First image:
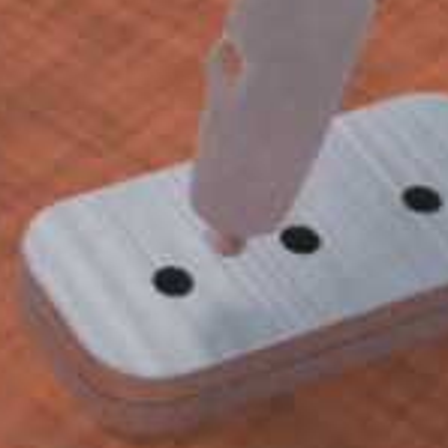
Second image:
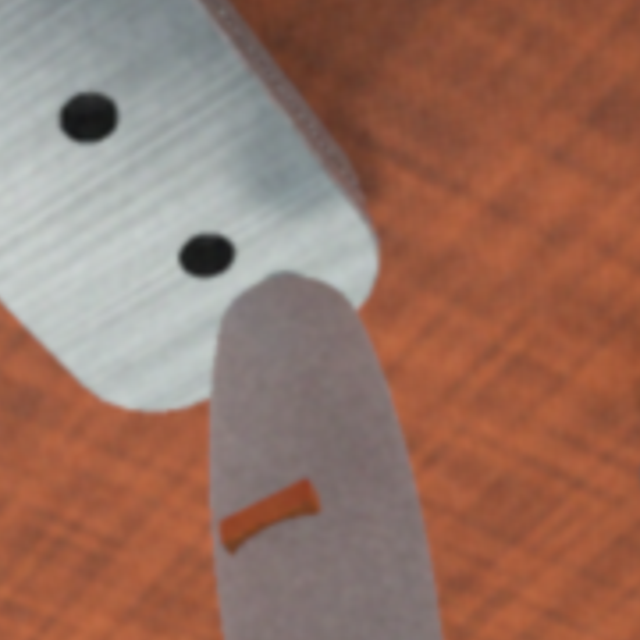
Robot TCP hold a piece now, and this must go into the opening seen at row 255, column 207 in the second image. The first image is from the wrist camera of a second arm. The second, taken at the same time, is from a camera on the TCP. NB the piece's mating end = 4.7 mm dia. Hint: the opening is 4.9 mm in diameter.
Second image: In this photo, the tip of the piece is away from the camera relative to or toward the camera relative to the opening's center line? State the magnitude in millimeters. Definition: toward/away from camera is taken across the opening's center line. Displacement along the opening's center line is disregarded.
toward, 3.1 mm
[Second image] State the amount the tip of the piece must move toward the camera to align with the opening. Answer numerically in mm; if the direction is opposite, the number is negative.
-3.1
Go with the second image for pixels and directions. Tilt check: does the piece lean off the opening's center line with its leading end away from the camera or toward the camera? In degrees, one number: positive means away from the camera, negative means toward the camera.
5
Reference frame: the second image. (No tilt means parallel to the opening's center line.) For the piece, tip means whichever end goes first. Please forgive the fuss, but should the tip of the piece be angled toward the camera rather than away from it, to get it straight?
Yes
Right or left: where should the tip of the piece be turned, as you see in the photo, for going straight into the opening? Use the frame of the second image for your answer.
left
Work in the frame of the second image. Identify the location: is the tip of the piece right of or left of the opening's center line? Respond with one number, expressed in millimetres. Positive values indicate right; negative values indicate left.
5.3
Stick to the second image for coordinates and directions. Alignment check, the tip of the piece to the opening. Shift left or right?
left
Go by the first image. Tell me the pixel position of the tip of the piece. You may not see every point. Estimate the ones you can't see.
(224, 243)
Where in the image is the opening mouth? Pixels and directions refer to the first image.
(173, 281)
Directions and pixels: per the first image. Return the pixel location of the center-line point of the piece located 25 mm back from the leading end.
(288, 47)
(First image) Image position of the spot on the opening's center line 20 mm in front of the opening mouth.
(202, 146)
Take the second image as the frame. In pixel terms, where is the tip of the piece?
(283, 294)
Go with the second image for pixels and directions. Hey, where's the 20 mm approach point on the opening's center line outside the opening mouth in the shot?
(238, 413)
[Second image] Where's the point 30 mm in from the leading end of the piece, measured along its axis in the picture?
(320, 560)
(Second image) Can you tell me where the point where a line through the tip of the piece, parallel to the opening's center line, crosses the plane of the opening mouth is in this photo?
(262, 212)
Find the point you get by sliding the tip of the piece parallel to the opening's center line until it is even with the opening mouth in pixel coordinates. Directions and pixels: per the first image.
(206, 315)
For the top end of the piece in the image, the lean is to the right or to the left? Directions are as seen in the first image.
right
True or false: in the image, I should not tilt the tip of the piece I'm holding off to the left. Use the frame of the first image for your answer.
True
